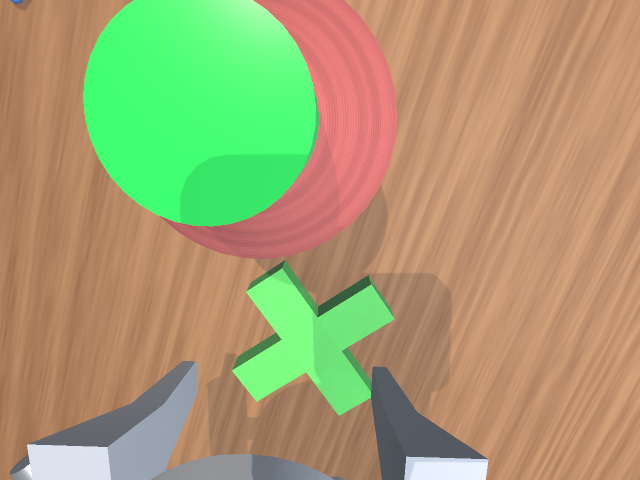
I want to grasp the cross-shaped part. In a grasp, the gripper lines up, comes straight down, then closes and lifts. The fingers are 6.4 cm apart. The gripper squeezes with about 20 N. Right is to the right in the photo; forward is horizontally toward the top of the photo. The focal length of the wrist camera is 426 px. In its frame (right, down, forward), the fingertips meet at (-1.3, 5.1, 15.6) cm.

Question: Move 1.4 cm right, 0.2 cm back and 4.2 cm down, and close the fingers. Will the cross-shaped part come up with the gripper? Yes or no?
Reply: Yes

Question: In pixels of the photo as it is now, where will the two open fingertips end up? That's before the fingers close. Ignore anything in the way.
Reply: (254, 331) and (393, 335)

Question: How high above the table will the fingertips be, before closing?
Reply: 0.8 cm
